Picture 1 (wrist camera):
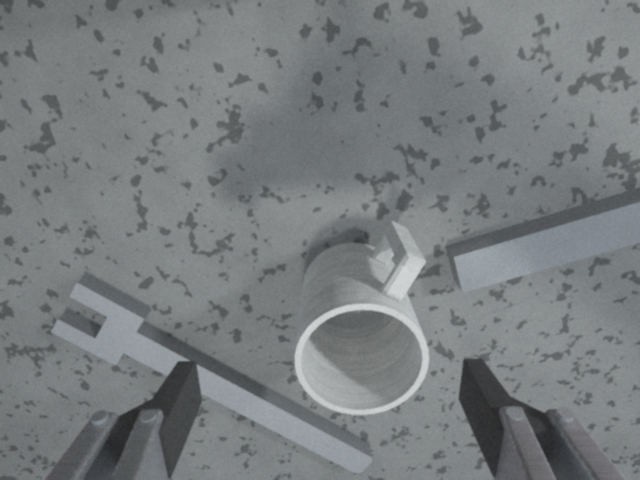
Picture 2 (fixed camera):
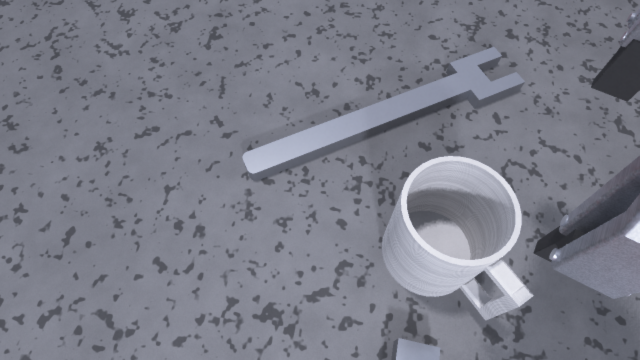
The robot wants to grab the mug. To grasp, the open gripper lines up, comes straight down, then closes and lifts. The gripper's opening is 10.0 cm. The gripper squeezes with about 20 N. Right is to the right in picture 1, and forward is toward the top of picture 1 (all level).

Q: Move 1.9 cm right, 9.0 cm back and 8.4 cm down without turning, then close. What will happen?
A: The fingers miss it, and close on air.
